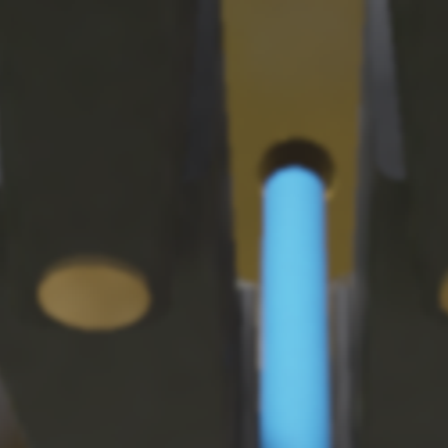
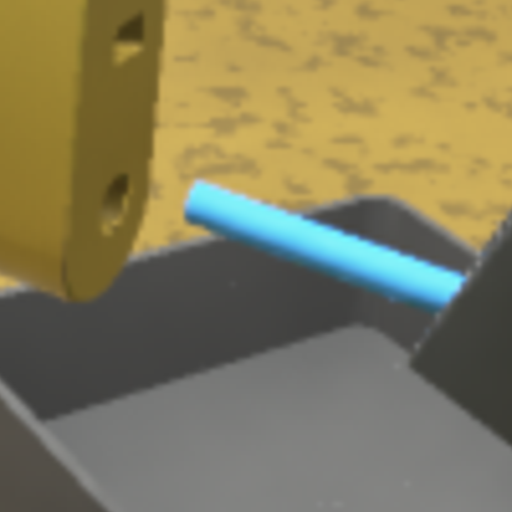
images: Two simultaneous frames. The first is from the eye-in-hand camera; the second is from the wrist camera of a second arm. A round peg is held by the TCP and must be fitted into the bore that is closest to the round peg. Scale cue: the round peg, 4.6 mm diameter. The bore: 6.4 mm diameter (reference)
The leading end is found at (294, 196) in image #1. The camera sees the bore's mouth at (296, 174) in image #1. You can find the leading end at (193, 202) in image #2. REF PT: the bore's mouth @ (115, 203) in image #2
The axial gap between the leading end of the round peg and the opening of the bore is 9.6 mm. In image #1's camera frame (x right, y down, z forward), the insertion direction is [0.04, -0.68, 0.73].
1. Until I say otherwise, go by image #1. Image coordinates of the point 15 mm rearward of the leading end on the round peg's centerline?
(295, 308)
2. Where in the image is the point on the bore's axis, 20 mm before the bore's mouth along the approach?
(289, 302)
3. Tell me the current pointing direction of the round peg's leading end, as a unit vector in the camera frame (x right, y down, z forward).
[0.00, -0.72, 0.69]
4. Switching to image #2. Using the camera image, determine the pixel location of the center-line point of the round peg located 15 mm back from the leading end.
(319, 248)
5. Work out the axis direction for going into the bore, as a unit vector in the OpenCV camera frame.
[-0.88, -0.22, 0.42]
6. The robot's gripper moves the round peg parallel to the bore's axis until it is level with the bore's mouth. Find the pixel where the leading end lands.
(117, 177)
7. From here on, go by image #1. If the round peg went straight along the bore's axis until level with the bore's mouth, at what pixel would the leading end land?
(297, 138)
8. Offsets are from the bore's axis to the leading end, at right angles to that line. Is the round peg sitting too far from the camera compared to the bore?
No
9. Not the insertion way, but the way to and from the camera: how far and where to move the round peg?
3 mm farther from the camera
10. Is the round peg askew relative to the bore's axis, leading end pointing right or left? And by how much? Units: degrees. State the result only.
2 degrees left
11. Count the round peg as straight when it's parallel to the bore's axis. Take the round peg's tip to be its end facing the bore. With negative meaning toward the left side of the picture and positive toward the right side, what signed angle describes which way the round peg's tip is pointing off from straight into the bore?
-2°
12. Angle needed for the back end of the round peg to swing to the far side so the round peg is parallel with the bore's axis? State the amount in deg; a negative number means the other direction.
-3
